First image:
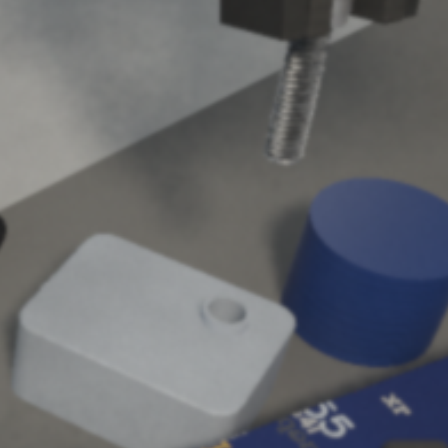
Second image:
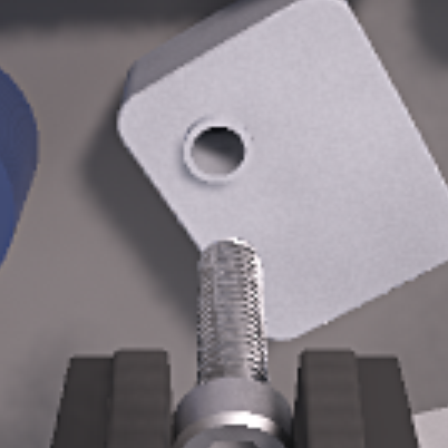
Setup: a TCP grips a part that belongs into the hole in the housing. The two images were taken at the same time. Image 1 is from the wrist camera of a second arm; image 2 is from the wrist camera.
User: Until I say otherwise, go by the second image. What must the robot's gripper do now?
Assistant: Tilt the part's back end 6.2° towards the camera, pivoting on its tip. Move the part 0.9 mm left and 3.1 mm away from the camera. Then guide it straight in.
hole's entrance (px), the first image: [227, 310]
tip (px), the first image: [282, 155]
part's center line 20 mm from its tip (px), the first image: [304, 59]
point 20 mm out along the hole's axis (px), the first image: [247, 241]
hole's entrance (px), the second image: [218, 151]
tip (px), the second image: [230, 262]
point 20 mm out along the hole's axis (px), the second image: [220, 203]
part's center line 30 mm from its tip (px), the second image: [233, 434]
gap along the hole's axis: 44.0 mm
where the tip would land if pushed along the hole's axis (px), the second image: [222, 133]
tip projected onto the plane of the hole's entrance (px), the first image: [232, 319]
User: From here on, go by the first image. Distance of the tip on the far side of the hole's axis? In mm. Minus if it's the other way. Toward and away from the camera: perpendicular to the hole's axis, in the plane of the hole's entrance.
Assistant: -2.8
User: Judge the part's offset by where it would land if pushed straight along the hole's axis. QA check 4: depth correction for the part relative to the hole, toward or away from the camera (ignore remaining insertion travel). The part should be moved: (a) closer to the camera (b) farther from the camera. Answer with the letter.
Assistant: b
